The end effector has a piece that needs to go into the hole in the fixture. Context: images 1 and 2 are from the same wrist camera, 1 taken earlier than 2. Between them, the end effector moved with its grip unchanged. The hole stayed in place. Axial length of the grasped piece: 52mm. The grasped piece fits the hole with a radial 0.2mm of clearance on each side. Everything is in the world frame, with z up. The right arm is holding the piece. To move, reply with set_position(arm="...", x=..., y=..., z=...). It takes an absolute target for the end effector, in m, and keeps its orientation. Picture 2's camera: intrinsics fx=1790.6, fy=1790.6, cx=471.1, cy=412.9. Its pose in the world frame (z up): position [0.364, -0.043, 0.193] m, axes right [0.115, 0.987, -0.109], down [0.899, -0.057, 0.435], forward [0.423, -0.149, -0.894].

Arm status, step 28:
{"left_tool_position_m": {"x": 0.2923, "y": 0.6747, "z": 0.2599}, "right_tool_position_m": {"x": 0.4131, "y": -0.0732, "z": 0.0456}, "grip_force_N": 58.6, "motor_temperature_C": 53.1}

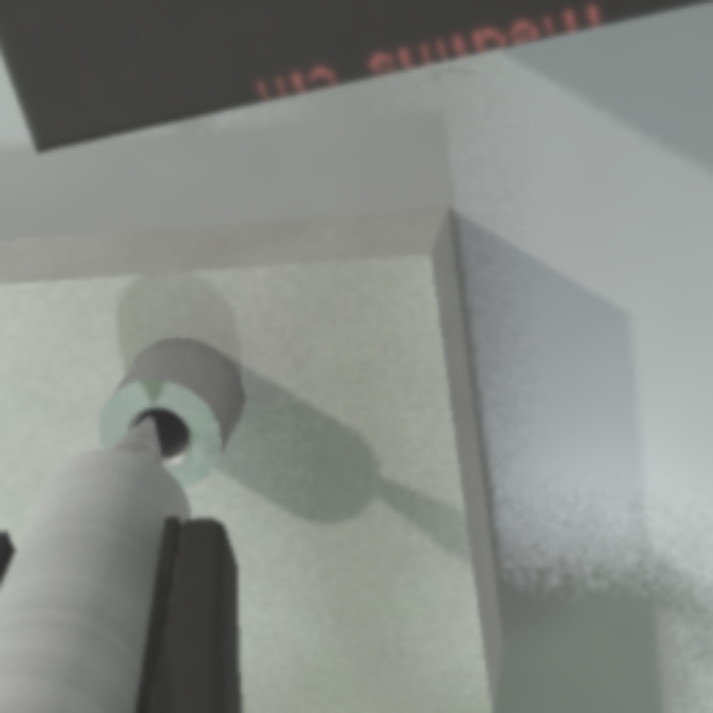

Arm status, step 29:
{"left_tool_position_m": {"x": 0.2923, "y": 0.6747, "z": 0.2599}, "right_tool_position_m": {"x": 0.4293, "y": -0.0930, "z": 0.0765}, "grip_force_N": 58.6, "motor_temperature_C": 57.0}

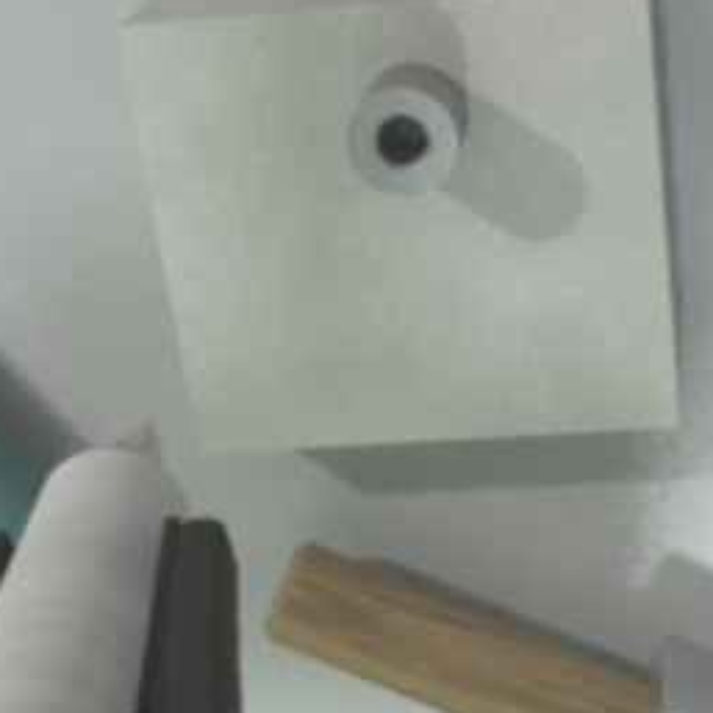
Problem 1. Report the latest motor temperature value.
57.0 C

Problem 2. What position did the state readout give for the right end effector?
{"x": 0.4293, "y": -0.0930, "z": 0.0765}

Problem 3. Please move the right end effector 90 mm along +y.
set_position(arm="right", x=0.4293, y=-0.0030, z=0.0765)

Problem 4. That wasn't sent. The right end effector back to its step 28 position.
set_position(arm="right", x=0.4131, y=-0.0732, z=0.0456)
